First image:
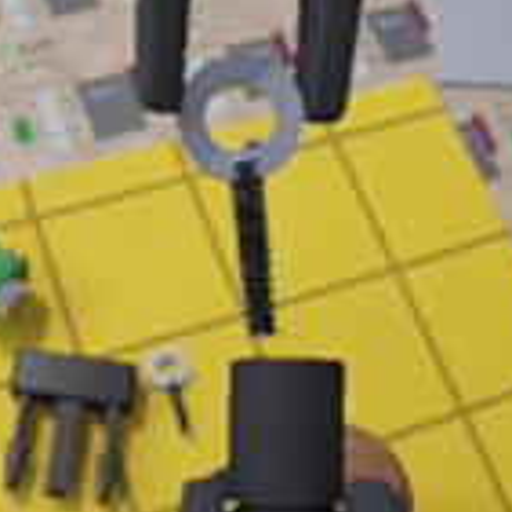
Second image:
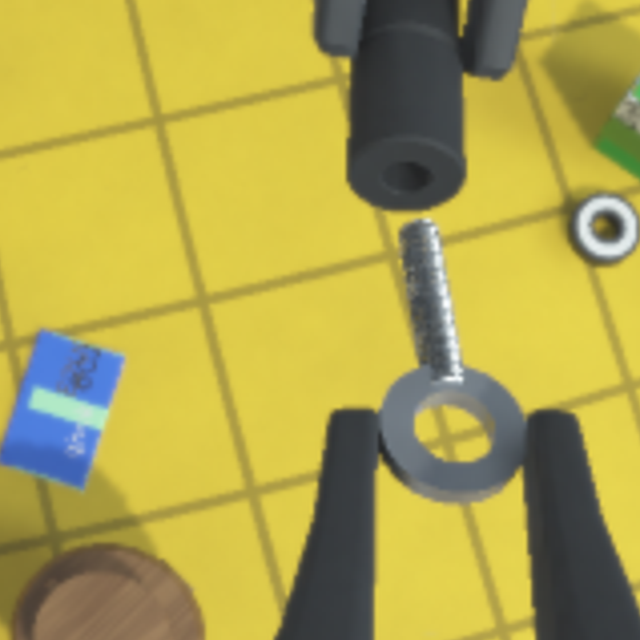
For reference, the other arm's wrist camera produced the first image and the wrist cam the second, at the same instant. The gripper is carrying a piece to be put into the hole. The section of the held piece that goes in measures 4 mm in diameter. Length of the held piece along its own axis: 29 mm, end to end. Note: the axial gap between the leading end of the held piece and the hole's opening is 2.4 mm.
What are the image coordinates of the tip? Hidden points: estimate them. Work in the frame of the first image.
(263, 338)
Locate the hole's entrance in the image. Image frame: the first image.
(287, 359)
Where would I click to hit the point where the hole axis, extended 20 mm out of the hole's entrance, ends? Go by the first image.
(289, 154)
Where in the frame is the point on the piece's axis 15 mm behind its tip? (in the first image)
(247, 189)
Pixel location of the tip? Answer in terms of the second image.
(418, 231)
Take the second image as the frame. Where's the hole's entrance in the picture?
(406, 178)
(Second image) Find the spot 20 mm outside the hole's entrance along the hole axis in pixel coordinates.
(405, 362)
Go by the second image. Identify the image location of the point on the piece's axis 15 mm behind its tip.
(440, 363)
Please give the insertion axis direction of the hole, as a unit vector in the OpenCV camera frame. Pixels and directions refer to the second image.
[0.03, -0.69, 0.73]
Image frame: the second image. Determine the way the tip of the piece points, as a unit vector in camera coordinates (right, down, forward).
[-0.09, -0.66, 0.74]
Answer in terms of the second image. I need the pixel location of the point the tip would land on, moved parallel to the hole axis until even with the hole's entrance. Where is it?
(418, 211)
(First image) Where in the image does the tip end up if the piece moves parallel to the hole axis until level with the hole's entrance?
(262, 361)
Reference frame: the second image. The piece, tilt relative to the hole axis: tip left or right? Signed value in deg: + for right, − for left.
-7
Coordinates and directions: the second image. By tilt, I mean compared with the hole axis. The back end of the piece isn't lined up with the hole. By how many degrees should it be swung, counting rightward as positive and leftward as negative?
-7°
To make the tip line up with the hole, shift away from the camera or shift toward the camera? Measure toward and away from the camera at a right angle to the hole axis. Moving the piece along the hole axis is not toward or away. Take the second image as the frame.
Toward
